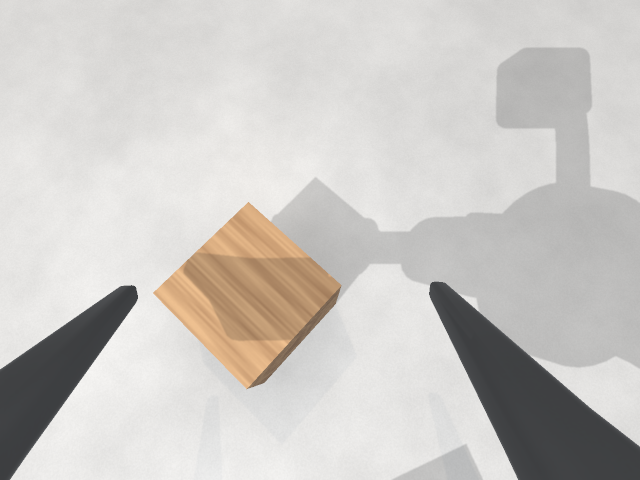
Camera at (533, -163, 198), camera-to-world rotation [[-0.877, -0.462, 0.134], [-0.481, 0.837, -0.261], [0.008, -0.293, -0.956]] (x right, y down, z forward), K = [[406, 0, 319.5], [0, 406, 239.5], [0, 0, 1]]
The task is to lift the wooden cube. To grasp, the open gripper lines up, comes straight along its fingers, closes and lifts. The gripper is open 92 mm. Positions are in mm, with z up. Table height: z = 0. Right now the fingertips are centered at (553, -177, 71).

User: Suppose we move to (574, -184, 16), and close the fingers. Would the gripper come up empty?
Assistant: No

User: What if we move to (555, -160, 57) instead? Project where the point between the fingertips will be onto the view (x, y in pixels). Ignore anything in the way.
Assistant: (256, 341)

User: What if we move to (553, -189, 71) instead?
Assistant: (303, 258)

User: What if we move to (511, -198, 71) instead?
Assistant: (432, 298)

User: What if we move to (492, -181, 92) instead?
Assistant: (496, 381)

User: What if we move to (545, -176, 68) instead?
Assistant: (303, 308)

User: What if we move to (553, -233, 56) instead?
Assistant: (359, 173)

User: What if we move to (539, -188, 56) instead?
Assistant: (336, 289)
